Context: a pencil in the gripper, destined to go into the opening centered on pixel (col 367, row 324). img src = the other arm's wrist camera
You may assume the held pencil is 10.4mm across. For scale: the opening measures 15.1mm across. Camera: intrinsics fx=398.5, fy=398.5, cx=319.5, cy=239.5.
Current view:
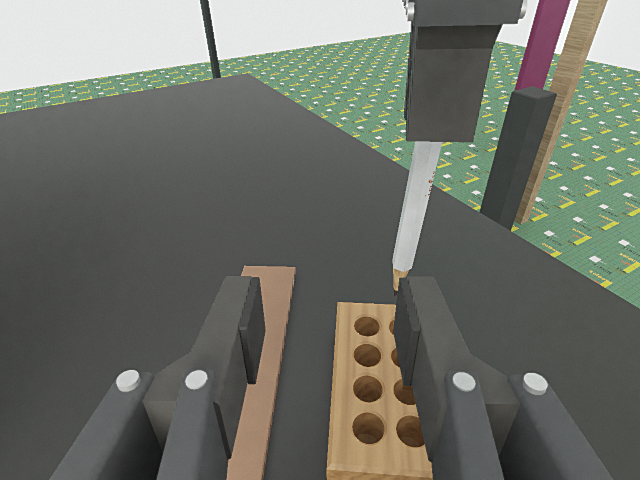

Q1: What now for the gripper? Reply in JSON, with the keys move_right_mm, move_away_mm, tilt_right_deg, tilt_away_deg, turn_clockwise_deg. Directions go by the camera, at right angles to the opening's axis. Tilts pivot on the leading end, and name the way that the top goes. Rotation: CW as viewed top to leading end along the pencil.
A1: {"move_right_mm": -13.8, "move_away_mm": -0.1, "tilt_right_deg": -3, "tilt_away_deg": 3, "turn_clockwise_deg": 0}
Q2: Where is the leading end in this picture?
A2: (395, 295)
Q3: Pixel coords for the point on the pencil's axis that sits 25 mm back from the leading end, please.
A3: (402, 262)
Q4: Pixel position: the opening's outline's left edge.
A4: (354, 323)
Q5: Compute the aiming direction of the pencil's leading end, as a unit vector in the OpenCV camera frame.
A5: [-0.02, 0.75, 0.66]
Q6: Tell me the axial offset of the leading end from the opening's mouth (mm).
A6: 26.7
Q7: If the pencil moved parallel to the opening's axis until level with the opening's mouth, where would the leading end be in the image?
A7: (390, 328)
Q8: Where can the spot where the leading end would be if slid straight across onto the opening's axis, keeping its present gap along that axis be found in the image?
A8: (369, 292)
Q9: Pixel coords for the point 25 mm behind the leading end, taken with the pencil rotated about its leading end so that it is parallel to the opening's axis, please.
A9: (399, 260)
